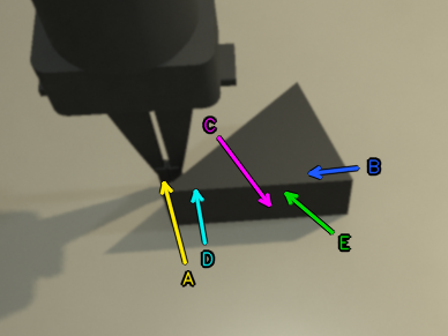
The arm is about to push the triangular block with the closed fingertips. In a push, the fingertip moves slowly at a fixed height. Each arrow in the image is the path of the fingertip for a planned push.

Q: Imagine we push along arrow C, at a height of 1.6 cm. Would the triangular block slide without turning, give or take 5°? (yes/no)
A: no

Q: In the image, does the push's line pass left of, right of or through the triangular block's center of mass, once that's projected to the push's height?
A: Left of it

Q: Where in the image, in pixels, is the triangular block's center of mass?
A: (272, 168)

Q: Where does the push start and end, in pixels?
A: From (218, 137) to (269, 204)
